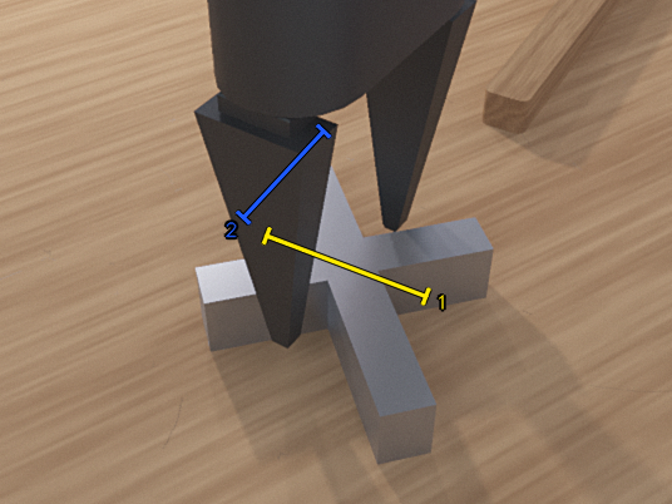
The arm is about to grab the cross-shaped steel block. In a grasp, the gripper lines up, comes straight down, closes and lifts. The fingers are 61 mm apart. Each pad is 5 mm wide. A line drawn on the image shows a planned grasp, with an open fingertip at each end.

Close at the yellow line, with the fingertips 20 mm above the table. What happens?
It's held firmly, and lifts cleanly.
